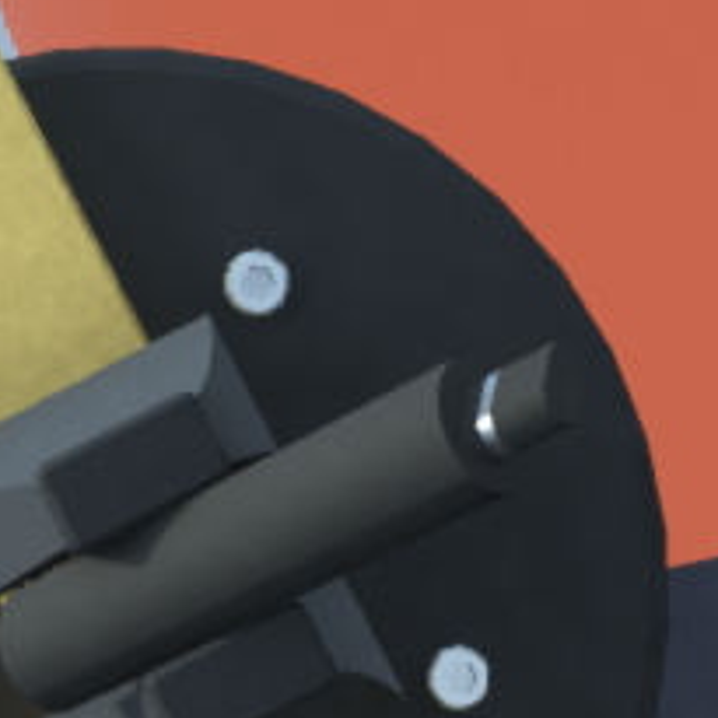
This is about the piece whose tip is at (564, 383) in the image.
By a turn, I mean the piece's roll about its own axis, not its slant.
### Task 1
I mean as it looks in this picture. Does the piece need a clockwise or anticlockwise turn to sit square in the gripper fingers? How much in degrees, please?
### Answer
clockwise, 32 degrees
